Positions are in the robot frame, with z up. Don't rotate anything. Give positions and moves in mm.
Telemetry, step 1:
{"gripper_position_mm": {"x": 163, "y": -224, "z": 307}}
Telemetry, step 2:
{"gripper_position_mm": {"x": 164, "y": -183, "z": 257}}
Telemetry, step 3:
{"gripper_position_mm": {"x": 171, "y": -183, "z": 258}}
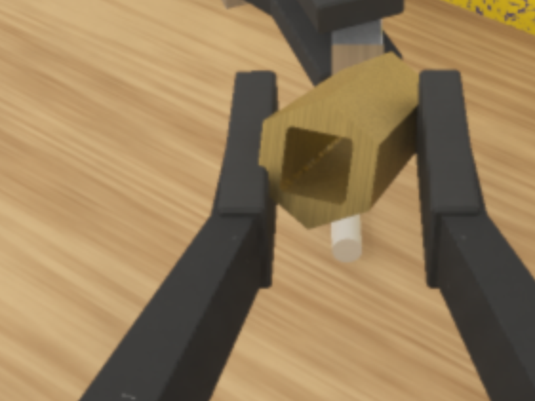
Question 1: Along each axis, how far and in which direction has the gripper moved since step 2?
{"x": 7, "y": 0, "z": 1}
